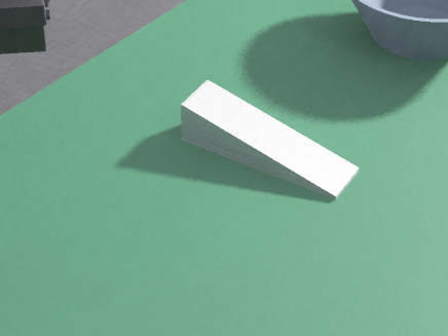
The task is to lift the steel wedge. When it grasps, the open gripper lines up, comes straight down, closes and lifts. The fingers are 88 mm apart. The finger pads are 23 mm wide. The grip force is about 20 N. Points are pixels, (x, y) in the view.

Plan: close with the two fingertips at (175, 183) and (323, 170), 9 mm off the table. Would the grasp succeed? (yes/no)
no
